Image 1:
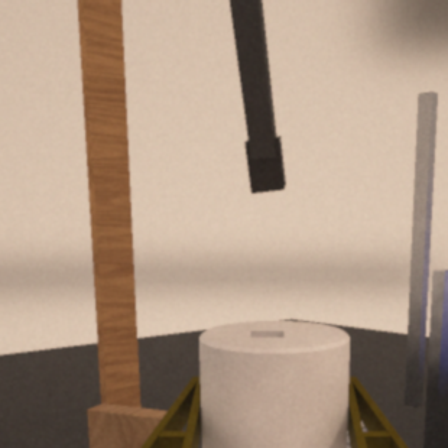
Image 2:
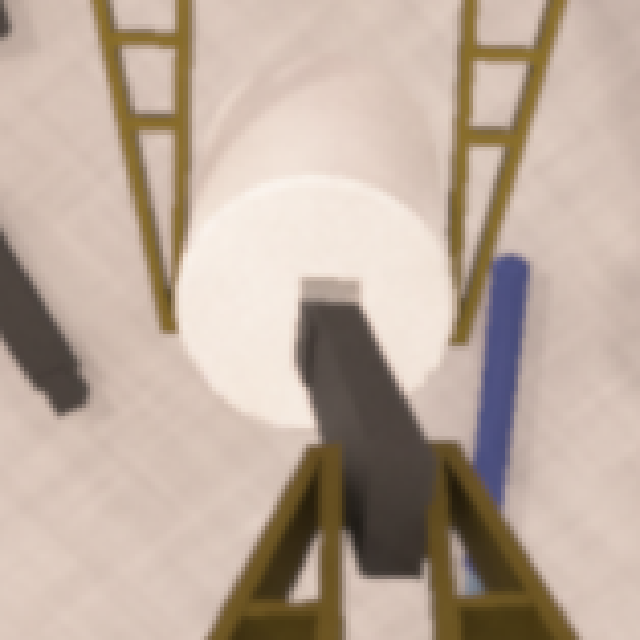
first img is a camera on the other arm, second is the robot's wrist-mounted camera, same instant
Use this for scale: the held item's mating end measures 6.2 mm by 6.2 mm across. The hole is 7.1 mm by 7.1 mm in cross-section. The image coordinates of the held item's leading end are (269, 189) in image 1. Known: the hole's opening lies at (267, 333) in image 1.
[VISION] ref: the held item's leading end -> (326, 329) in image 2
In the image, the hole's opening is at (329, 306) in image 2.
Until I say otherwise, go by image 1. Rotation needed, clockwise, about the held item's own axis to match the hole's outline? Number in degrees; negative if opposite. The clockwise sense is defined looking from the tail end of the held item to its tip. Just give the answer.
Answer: -4
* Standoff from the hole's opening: 29.5 mm
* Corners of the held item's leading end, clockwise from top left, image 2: (298, 297), (360, 301), (353, 361), (292, 357)

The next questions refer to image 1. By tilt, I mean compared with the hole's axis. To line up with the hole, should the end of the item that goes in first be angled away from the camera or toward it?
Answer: toward
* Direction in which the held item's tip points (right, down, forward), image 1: [0.12, 0.92, 0.38]
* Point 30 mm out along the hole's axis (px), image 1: (266, 187)
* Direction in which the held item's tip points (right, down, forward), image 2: [-0.13, -0.39, 0.91]

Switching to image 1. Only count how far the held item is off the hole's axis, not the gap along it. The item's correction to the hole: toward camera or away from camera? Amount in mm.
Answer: Away from camera, 10.4 mm.

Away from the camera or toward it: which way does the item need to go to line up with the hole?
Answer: away
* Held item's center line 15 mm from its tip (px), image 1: (258, 103)
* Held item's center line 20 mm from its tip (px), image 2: (351, 397)

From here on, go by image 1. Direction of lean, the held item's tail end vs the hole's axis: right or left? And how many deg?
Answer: 7 deg left

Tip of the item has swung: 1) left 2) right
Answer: 2
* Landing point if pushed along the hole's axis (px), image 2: (328, 221)
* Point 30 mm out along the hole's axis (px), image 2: (327, 424)

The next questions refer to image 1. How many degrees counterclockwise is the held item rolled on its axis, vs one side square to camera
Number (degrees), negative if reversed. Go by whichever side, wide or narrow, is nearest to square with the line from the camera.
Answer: -5

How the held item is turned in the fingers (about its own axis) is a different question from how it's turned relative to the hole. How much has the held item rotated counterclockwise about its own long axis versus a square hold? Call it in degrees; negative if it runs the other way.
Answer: -8
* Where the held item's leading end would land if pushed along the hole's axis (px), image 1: (269, 344)
